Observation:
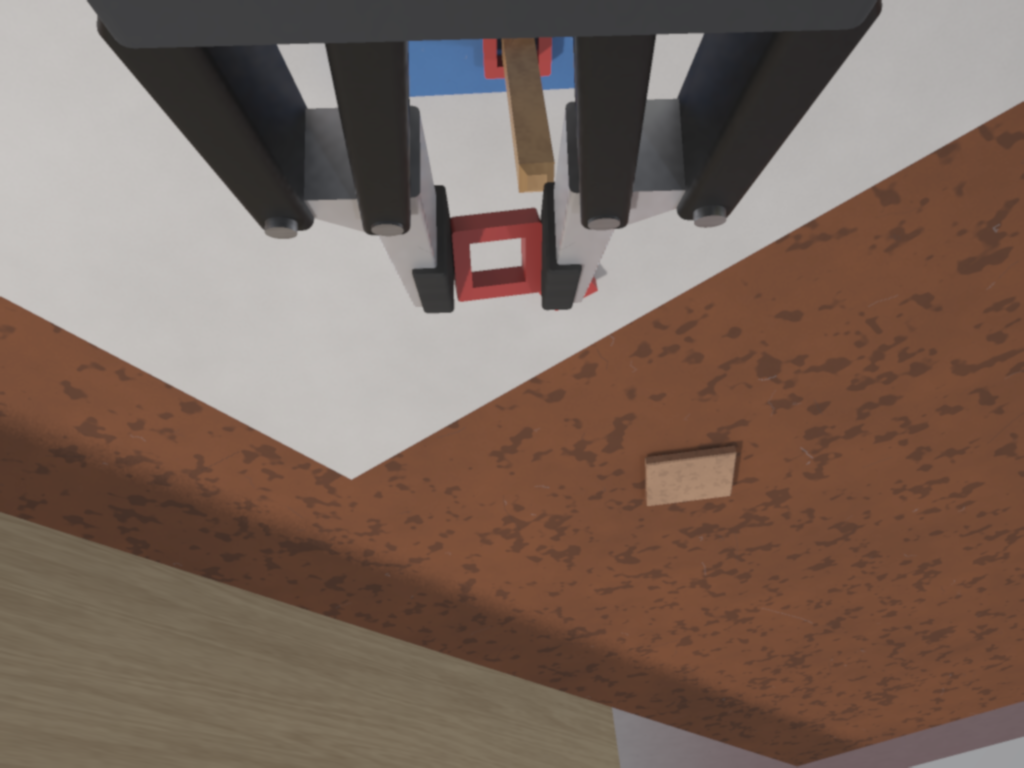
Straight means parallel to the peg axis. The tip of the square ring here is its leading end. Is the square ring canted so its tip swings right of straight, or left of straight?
Left

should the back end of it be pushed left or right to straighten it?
left

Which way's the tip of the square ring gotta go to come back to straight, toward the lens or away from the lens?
Toward

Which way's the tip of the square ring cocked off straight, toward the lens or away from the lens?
Away

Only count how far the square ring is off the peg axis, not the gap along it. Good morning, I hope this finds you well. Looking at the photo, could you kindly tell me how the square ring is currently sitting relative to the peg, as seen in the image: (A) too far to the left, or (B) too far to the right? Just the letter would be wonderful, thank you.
A

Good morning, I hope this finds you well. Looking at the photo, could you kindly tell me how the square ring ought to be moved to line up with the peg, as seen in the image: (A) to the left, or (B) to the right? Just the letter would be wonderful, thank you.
B

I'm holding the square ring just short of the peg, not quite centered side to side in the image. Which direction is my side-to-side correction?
Rightward.
